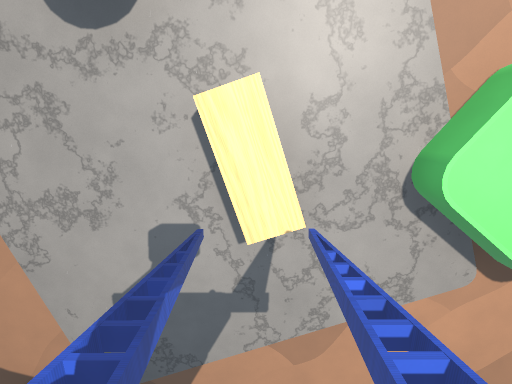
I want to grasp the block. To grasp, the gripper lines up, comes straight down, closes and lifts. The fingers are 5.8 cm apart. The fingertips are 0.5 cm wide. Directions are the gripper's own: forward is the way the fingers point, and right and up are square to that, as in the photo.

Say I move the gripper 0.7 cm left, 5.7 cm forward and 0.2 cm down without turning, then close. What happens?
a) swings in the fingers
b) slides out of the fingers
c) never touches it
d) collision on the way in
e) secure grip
d

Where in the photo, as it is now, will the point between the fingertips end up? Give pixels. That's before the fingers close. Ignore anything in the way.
[247, 205]

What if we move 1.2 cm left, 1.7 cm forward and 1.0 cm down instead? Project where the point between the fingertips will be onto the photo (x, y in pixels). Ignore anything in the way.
[237, 236]

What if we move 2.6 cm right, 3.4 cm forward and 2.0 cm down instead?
[293, 240]

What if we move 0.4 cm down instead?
[256, 240]

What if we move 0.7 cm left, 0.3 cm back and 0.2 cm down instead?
[243, 238]

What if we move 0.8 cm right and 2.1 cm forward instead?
[269, 219]

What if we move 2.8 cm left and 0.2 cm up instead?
[205, 230]

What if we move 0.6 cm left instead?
[245, 233]
